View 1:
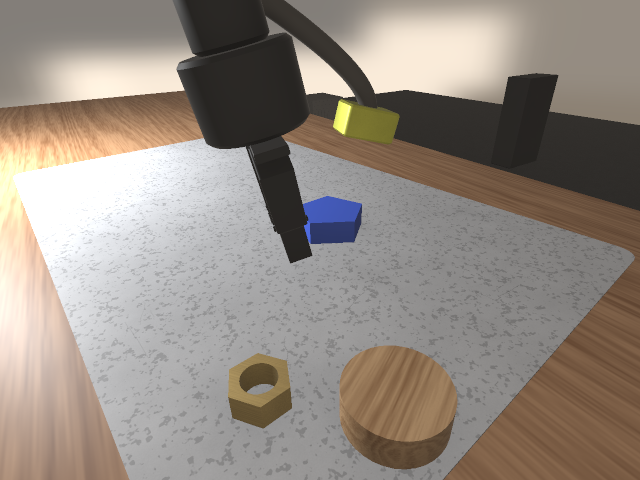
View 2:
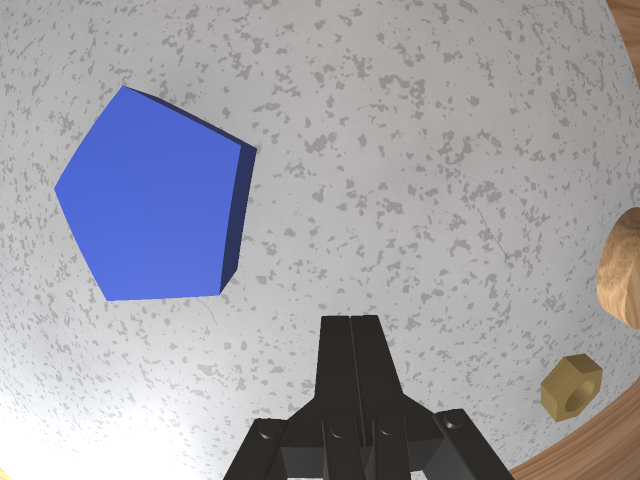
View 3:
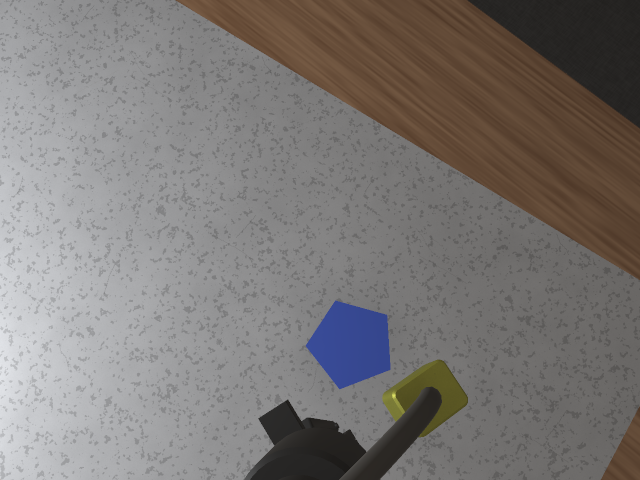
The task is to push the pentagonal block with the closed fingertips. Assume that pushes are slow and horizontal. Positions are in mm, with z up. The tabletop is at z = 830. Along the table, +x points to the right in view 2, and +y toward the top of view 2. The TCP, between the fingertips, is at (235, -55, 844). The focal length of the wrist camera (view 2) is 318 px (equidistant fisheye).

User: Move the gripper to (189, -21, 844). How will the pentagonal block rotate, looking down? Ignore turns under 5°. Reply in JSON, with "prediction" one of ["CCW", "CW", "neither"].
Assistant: {"prediction": "neither"}

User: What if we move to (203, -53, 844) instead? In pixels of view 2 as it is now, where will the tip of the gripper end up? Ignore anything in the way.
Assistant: (249, 331)

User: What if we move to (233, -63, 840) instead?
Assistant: (342, 350)

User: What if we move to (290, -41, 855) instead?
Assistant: (519, 303)

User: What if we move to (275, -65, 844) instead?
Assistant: (455, 354)
